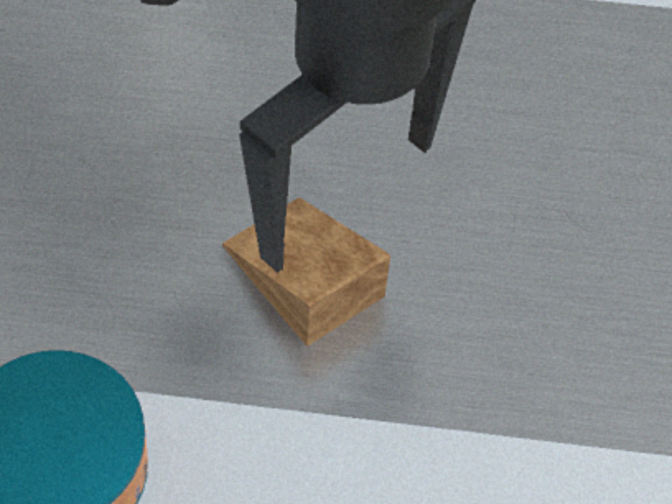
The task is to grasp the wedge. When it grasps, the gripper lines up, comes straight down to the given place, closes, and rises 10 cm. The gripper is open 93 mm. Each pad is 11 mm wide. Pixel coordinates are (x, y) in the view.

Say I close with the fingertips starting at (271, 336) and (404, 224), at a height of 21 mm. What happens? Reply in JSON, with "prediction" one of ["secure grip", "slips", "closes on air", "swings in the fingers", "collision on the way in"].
{"prediction": "secure grip"}
